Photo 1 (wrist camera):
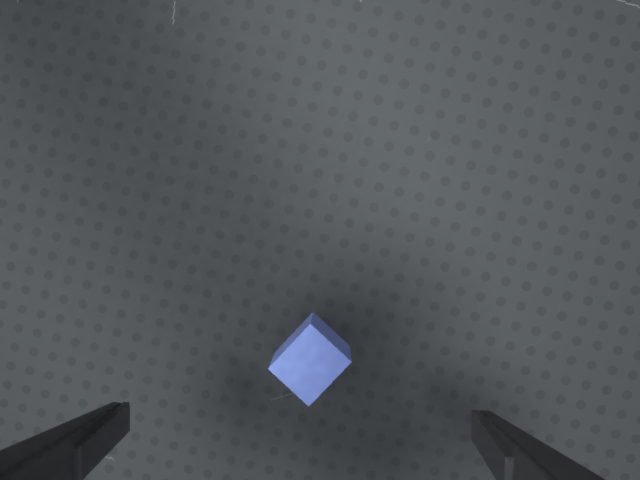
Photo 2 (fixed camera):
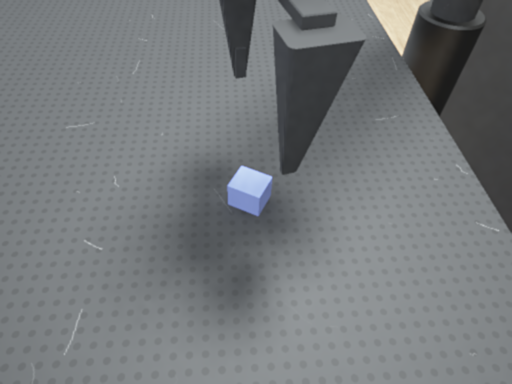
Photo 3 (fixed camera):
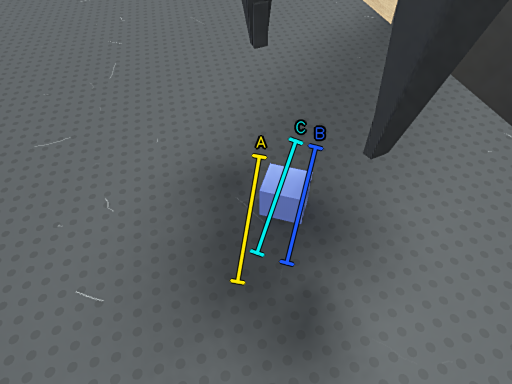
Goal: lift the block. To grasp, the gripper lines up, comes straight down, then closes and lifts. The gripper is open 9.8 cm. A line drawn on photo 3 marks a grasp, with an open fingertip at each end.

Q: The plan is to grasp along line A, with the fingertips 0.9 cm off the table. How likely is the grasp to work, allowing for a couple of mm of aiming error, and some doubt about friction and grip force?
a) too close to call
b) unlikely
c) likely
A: b
